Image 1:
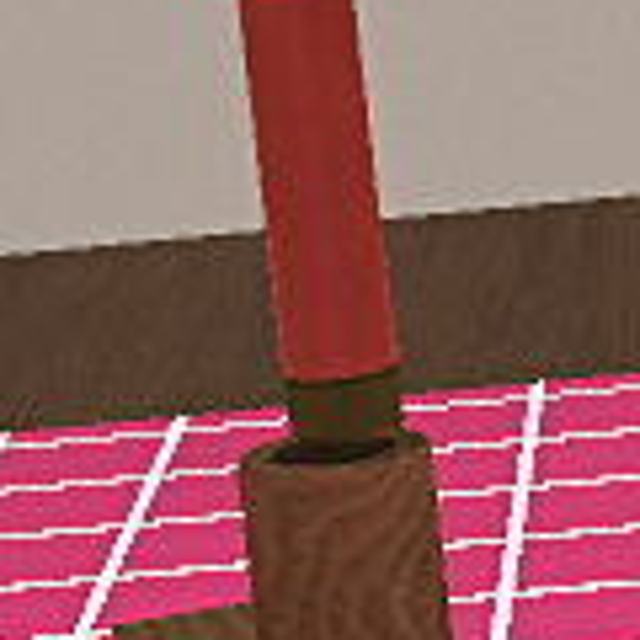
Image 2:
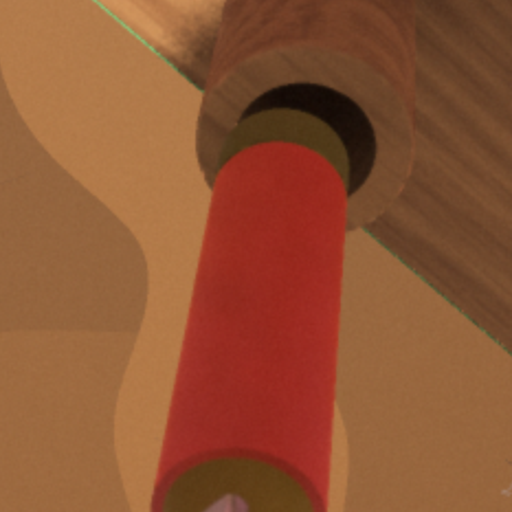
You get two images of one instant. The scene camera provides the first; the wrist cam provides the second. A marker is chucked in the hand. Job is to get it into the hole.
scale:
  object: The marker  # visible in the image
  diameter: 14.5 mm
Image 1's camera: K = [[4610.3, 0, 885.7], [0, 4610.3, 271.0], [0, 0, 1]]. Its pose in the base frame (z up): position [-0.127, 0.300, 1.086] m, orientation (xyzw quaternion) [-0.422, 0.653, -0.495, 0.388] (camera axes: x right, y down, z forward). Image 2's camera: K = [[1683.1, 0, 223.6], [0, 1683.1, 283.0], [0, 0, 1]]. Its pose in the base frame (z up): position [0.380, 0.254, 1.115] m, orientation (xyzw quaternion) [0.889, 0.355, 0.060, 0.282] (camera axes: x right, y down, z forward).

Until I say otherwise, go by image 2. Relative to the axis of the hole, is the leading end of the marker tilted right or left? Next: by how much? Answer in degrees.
0°

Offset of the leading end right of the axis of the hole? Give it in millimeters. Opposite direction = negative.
-2.0

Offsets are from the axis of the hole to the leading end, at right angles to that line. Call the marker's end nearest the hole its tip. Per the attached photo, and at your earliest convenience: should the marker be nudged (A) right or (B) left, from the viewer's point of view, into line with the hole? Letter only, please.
A

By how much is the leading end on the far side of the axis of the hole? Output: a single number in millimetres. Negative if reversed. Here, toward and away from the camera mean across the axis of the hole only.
1.0

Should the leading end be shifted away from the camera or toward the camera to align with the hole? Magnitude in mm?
1.0 mm toward
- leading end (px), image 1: [348, 432]
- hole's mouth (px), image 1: [333, 450]
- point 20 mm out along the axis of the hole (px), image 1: [315, 297]
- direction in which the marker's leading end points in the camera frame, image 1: [0.09, 0.97, 0.21]
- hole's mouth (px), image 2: [304, 147]
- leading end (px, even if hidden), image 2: [284, 162]
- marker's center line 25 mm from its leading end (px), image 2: [268, 283]
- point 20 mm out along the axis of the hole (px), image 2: [293, 240]
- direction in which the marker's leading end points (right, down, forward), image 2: [0.09, -0.54, 0.84]
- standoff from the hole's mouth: 2.2 mm
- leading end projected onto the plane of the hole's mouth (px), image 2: [285, 153]
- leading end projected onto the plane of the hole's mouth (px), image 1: [350, 449]
